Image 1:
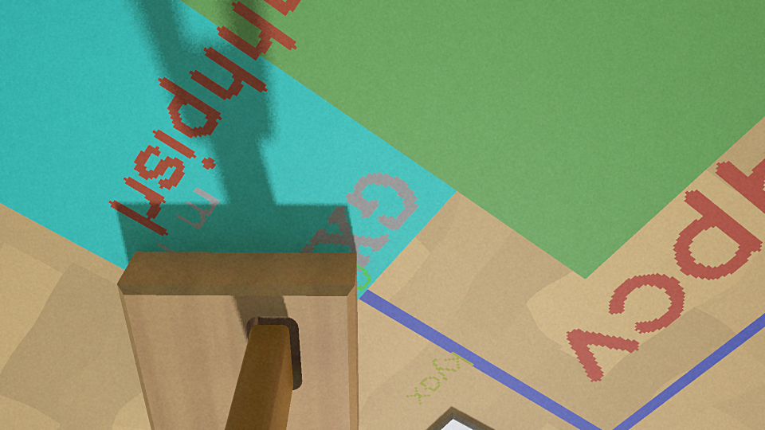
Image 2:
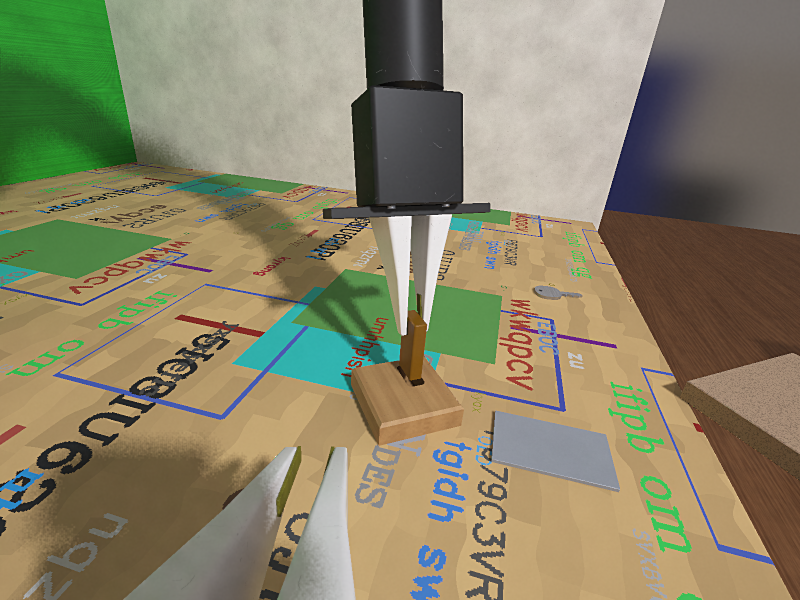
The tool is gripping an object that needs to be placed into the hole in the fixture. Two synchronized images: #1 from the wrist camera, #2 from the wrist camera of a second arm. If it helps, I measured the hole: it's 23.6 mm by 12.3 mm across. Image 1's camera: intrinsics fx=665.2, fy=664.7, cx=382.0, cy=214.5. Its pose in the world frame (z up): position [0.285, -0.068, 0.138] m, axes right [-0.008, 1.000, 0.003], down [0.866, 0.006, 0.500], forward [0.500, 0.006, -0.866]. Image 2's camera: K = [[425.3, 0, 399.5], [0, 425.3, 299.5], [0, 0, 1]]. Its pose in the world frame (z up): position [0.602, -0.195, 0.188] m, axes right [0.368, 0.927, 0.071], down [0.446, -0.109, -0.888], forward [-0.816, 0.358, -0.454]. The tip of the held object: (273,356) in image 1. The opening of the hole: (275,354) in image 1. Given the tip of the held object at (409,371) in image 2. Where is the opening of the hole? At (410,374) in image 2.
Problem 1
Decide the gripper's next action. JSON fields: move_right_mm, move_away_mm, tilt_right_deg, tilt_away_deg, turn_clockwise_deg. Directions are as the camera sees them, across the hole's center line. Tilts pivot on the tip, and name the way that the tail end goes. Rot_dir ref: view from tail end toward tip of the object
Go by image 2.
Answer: {"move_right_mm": 0.7, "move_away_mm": -1.2, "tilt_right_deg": 0, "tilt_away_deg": 0, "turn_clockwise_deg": 0}
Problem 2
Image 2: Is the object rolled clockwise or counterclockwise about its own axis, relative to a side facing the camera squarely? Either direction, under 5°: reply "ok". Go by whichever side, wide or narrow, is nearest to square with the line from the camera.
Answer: counterclockwise
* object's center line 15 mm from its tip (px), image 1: (263,402)
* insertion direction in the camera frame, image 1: [0.00, -0.50, 0.87]
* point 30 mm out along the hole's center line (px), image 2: (414,336)
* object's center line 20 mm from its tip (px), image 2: (412,346)
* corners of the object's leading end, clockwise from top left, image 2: (399,364), (409,362), (420,378), (410,380)
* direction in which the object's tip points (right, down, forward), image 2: [-0.07, 0.89, 0.45]
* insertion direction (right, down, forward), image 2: [-0.07, 0.89, 0.45]
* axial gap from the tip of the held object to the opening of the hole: 2.0 mm
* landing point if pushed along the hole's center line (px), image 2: (409,373)
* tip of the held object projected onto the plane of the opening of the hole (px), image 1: (274,350)
